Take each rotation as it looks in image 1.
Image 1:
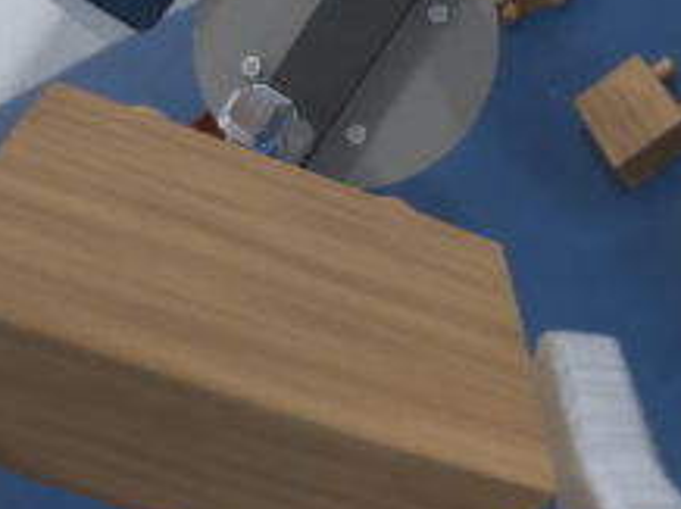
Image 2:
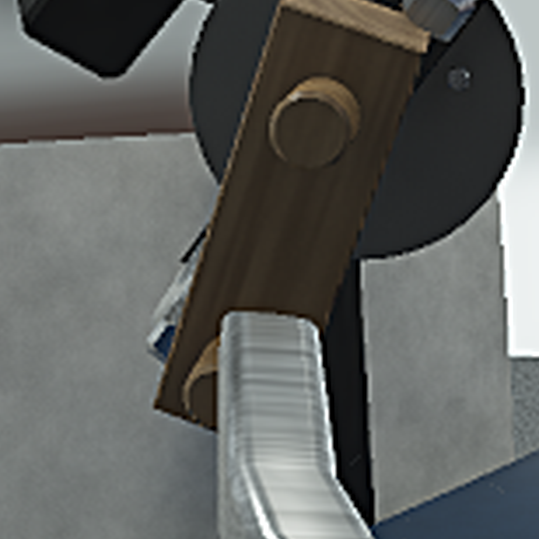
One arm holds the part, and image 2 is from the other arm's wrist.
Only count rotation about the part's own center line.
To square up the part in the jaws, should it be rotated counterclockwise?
yes

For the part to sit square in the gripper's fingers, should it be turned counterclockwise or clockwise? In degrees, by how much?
18 degrees counterclockwise

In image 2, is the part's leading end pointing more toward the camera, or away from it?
toward
